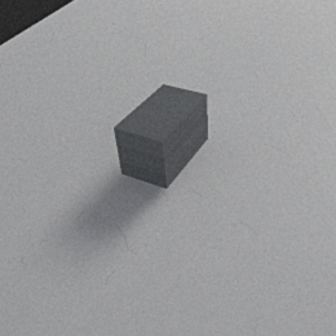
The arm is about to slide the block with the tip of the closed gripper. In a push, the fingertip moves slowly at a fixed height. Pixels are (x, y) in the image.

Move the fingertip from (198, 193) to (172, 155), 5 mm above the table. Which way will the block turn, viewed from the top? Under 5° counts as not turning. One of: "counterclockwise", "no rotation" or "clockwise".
clockwise
